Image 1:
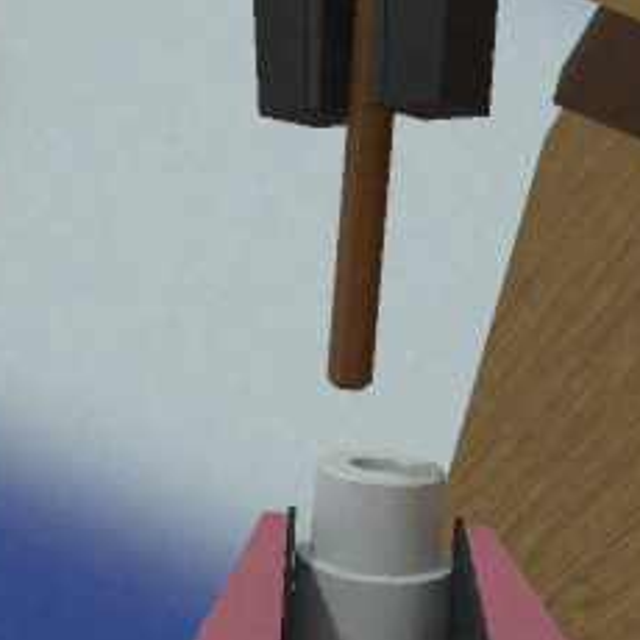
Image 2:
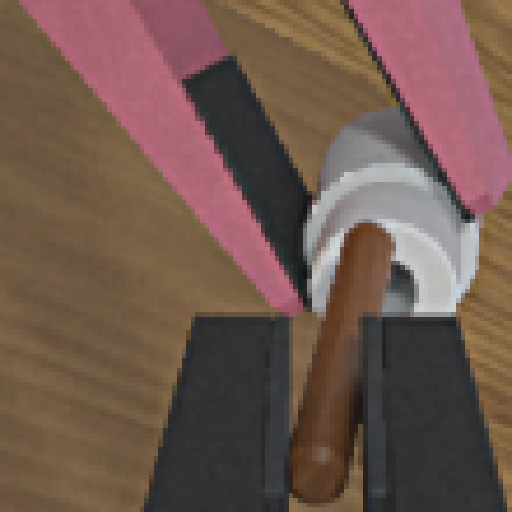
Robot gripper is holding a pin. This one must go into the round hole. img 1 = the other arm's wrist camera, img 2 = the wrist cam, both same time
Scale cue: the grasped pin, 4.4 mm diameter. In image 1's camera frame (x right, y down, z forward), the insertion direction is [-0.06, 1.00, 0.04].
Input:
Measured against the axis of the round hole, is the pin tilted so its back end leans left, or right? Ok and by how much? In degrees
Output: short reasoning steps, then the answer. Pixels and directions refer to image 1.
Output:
Tip at [348, 387]
20 mm back along its center line: [366, 176]
If it were straight, that would be at [362, 176]
The difference has a component of 3.2 px right
At about 10.72 px/mm, that's 3.2 / 10.72 = 0.3 mm
Its back end leans asin(0.3 / 20) = 1° that way, so its tip points left
Final answer: Right, 1°
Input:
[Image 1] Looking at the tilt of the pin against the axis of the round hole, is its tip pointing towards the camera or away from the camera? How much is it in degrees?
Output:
0°
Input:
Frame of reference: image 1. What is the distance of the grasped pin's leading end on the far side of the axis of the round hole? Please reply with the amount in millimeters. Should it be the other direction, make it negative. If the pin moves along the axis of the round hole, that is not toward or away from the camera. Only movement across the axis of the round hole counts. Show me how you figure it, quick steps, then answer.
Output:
Image 1: tip at [348, 387], round hole at [380, 463]
Image 2: tip at [369, 242], round hole at [383, 291]
Let g be the gap along the axis, d the offset away from image 1's camera, and s the offset to the right in image 1
s ≈ -3.6 mm
In image 1 it looks 6.8 mm out along the axis: 0.97 g + 0.24 d = 6.8
In image 2 it looks -3.7 mm out along the axis: 0.43 g + 0.72 d + 0.54 s = -3.7
Solving: g = 8.9 mm, d = -7.8 mm
Final answer: -7.8
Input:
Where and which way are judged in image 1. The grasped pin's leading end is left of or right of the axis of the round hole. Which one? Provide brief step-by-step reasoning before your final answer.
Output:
Tip at [348, 387], round hole at [380, 463]
Gap along the axis ≈ 8.9 mm
Pushed straight in, it lands at [342, 480]
Its miss has a component of 36.9 px left
Scale that way ≈ 10.31 px/mm
Offset = 36.9 / 10.31 = 3.6 mm
Final answer: Left
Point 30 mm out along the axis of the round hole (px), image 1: [400, 166]
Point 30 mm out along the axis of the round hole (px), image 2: [353, 467]
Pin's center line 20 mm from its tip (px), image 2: [343, 354]
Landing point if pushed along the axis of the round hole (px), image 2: [377, 199]
